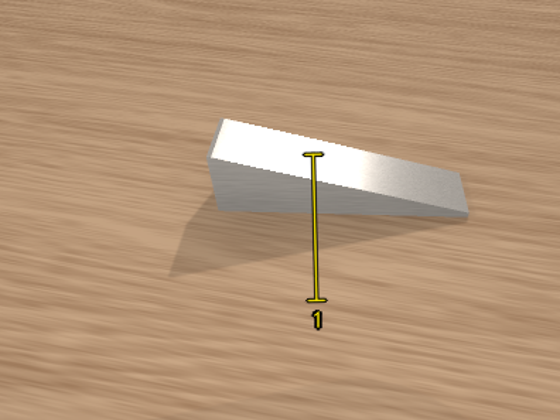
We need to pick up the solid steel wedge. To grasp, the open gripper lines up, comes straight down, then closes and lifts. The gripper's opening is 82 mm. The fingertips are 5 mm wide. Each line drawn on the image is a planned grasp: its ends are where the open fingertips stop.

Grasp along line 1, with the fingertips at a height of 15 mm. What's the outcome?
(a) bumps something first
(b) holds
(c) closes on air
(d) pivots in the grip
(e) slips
a
